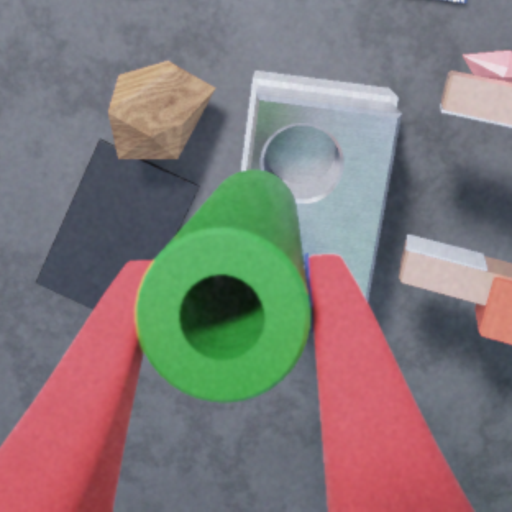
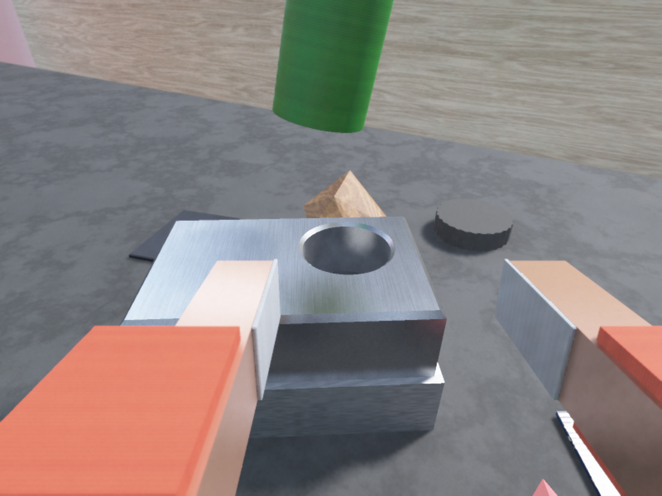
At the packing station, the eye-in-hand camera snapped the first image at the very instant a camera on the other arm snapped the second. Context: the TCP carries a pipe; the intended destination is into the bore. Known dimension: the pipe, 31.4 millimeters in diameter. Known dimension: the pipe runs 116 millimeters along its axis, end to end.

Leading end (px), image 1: [253, 213]
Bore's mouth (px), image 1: [302, 163]
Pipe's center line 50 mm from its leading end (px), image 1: [244, 241]
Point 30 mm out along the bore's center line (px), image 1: [304, 186]
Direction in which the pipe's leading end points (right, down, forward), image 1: [0.06, -0.01, 1.00]
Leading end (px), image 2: [318, 117]
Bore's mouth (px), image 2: [346, 245]
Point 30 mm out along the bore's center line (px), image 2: [349, 167]
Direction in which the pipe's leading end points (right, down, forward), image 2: [-0.20, 0.84, 0.50]
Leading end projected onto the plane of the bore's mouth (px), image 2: [319, 222]
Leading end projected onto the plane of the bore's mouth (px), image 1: [257, 179]

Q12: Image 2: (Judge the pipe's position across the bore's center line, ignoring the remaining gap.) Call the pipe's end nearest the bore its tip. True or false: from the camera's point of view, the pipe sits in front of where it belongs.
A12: False

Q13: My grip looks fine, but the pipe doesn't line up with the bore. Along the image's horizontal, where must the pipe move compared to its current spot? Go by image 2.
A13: To the right of it.

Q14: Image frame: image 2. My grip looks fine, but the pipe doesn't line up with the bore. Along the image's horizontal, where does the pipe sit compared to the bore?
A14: To the left of it.

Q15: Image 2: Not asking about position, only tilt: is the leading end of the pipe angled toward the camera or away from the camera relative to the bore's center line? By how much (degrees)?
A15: Toward, 2.7 degrees

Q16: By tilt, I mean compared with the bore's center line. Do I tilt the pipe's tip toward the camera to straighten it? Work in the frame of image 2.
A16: No.
